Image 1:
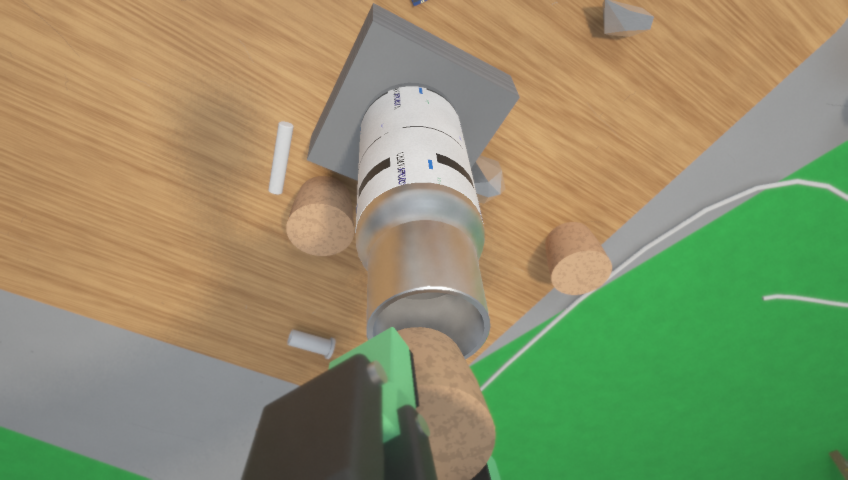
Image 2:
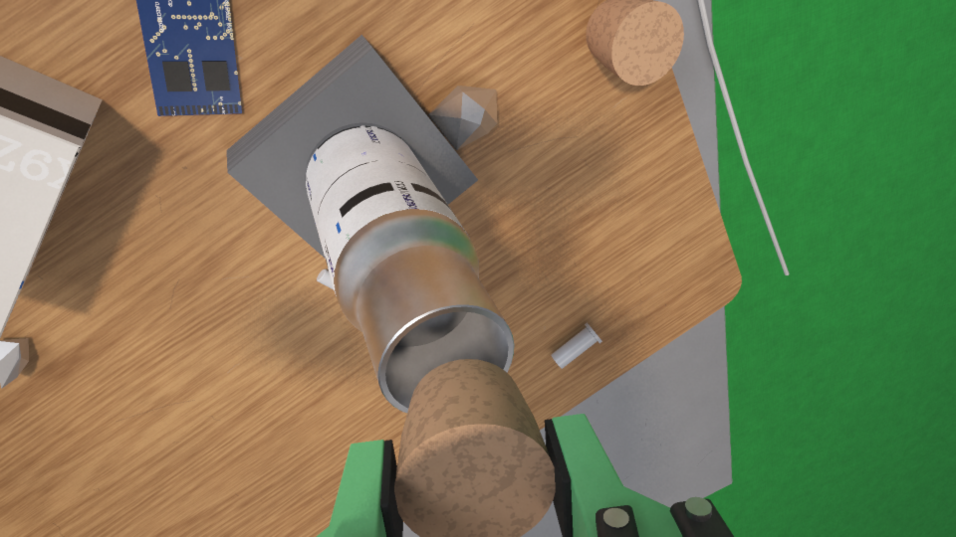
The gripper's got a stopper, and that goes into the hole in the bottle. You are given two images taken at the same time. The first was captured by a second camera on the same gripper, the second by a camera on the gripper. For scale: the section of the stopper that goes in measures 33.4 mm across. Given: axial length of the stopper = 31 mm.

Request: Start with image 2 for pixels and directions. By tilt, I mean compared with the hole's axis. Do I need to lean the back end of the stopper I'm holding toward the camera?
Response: No.

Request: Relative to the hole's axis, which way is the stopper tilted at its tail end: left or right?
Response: left

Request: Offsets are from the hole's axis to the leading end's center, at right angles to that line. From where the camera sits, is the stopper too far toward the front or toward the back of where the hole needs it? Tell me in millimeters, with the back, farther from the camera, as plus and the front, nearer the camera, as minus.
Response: +6.0 mm

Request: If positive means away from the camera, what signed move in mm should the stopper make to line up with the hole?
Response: -6.0 mm
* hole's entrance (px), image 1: (428, 332)
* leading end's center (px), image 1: (415, 368)
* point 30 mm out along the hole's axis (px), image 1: (436, 417)
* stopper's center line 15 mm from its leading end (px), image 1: (419, 401)
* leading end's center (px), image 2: (465, 406)
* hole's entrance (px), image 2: (448, 364)
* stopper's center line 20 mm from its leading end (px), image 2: (472, 457)
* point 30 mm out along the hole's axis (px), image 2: (486, 446)
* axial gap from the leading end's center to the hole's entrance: 10.7 mm
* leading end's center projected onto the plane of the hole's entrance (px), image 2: (453, 379)
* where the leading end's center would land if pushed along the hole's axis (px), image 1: (413, 340)

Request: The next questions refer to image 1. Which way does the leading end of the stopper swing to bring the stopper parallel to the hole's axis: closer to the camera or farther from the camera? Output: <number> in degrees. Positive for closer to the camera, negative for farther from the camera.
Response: +16

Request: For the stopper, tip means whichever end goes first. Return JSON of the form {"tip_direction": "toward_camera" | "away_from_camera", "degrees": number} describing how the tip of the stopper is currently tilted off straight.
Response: {"tip_direction": "away_from_camera", "degrees": 16}
